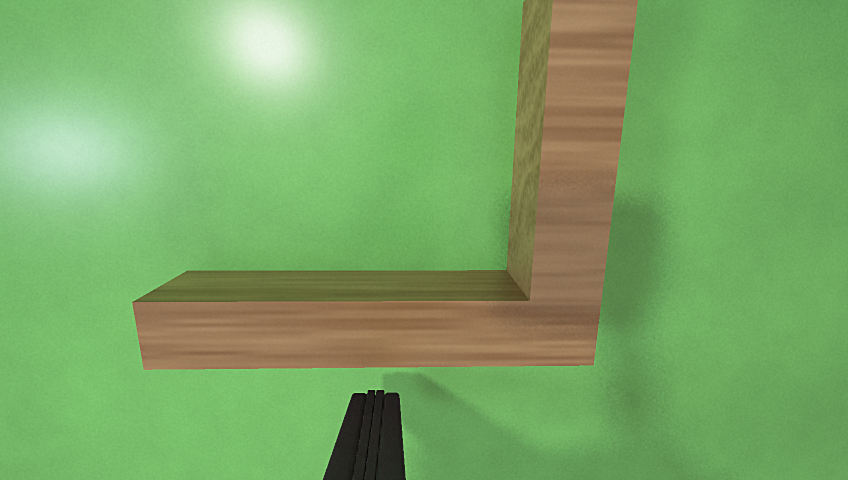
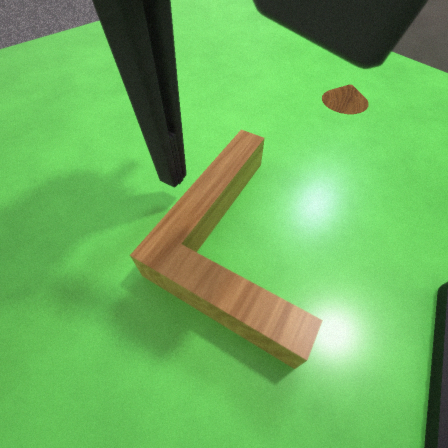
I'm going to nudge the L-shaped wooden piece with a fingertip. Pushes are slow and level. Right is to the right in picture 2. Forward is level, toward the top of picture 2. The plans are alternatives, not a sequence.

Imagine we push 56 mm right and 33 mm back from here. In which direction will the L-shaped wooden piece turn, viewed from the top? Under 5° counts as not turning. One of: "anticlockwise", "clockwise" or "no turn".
clockwise

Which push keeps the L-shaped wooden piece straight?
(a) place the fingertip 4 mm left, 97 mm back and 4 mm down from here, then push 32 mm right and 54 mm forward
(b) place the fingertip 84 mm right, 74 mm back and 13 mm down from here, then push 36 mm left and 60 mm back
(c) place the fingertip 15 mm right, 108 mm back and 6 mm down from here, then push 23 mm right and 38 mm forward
(a)

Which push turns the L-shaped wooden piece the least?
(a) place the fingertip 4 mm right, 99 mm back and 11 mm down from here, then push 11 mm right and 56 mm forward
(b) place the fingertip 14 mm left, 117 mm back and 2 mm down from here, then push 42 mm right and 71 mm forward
(b)
